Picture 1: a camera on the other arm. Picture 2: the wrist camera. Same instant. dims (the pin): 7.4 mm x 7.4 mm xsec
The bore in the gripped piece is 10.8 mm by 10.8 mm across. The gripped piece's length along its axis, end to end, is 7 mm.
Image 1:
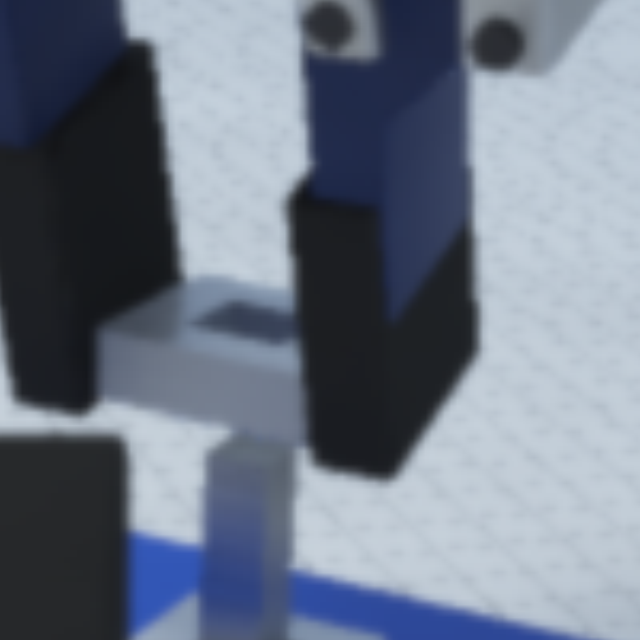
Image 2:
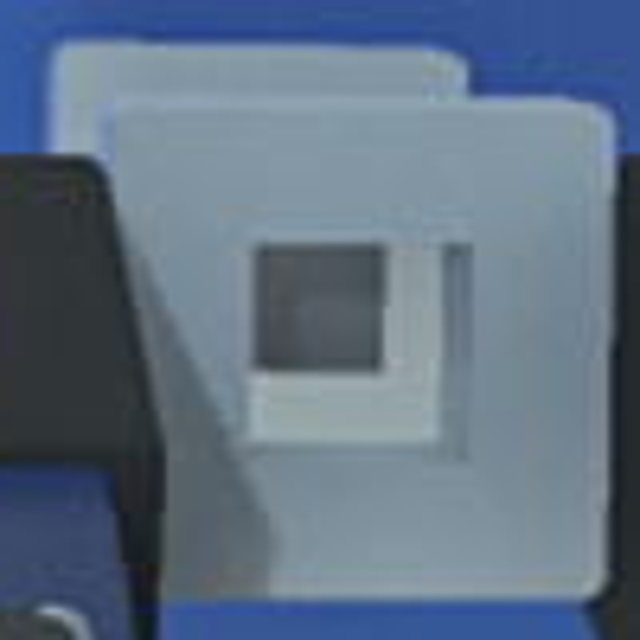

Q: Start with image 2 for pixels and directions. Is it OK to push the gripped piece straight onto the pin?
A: Yes. It's lined up and straight, so guide it straight on.

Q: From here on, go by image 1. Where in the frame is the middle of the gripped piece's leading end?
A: (250, 391)

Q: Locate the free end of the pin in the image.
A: (251, 448)

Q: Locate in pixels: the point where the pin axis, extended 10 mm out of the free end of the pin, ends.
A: (255, 358)

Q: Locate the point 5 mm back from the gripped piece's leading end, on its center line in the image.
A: (254, 345)

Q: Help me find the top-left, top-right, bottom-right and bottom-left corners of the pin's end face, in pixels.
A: (204, 452), (236, 431), (298, 444), (267, 466)

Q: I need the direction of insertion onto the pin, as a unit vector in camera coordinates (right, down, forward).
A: [-0.03, 0.92, 0.38]

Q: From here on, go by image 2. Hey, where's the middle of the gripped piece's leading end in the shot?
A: (334, 336)

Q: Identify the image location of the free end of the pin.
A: (316, 304)

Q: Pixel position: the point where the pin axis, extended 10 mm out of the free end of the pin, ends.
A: (345, 329)

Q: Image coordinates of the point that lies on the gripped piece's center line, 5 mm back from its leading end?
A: (352, 347)

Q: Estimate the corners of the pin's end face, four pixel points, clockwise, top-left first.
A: (248, 234), (388, 236), (383, 374), (244, 372)

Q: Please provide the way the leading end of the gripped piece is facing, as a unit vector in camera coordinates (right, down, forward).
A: [-0.03, -0.09, 1.00]

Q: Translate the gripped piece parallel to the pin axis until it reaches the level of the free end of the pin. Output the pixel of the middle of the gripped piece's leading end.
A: (315, 319)

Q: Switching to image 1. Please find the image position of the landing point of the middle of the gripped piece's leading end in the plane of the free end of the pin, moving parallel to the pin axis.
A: (248, 451)
